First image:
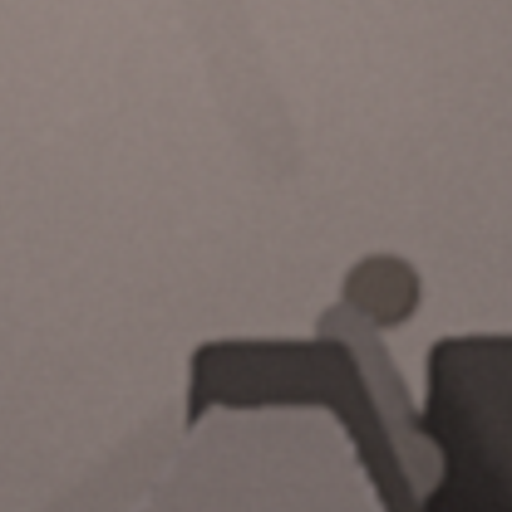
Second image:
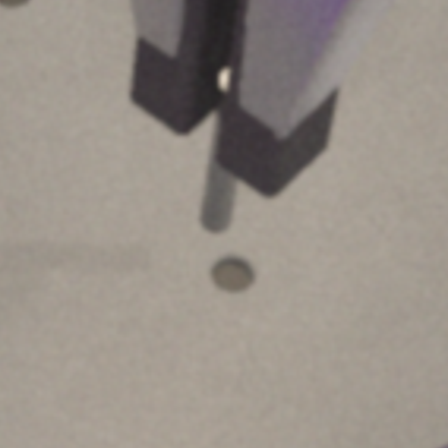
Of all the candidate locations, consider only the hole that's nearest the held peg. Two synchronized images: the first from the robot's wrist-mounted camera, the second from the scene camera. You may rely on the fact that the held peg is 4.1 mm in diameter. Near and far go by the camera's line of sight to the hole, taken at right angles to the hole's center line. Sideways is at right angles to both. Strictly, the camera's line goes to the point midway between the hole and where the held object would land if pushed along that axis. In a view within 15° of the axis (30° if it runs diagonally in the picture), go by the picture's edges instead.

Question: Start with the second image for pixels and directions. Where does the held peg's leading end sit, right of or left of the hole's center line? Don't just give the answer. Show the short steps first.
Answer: Tip at (215, 219), hole at (232, 272)
Gap along the axis ≈ 8.6 mm
Pushed straight in, it lands at (209, 258)
Its miss has a component of 25.2 px left
Scale that way ≈ 7.86 px/mm
Offset = 25.2 / 7.86 = 3.2 mm
So: left

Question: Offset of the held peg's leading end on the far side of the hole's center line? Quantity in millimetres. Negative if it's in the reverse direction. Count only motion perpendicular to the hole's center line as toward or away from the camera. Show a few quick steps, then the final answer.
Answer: The second image: tip at (215, 219), hole at (232, 272)
The first image: tip at (344, 330), hole at (381, 293)
Let g be the gap along the axis, d the offset away from the second image's camera, and s the offset to the right in the second image
s ≈ -3.2 mm
In the second image it looks 6.2 mm out along the axis: 0.57 g + 0.82 d + 0.01 s = 6.2
In the first image it looks 1.0 mm out along the axis: 0.28 g - 0.96 d - 0.06 s = 1.0
Solving: g = 8.6 mm, d = 1.7 mm
So: 1.7
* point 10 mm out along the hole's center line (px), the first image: (401, 330)
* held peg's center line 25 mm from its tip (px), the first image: (396, 447)
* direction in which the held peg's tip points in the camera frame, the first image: [0.02, -0.01, 1.00]
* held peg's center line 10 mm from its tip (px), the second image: (222, 173)
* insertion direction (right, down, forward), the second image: [-0.05, 0.60, 0.80]
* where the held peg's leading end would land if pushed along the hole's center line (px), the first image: (330, 299)
